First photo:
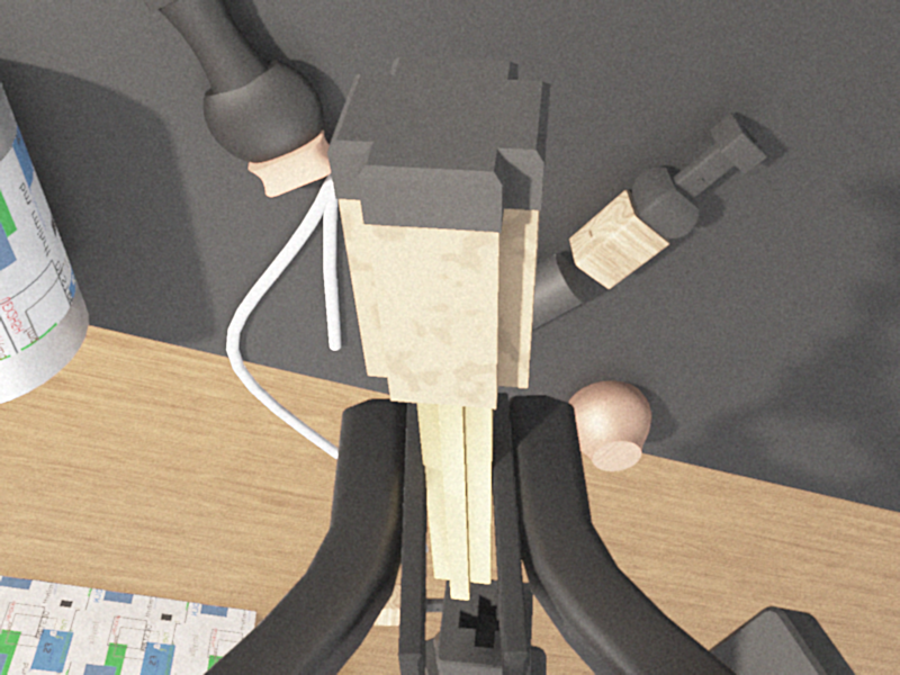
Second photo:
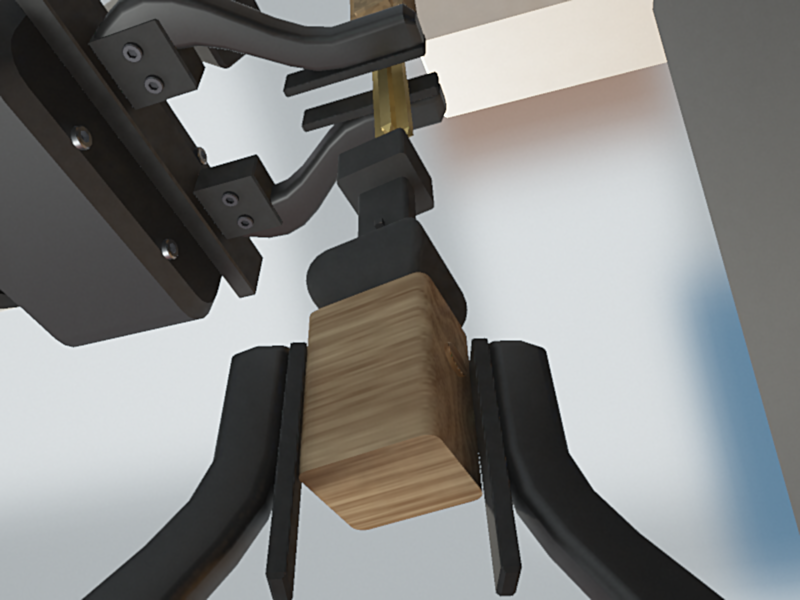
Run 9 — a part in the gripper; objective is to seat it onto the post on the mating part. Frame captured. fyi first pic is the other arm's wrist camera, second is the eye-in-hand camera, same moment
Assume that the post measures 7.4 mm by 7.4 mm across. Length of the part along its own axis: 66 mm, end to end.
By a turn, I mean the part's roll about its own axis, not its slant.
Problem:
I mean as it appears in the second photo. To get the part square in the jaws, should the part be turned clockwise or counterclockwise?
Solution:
Clockwise
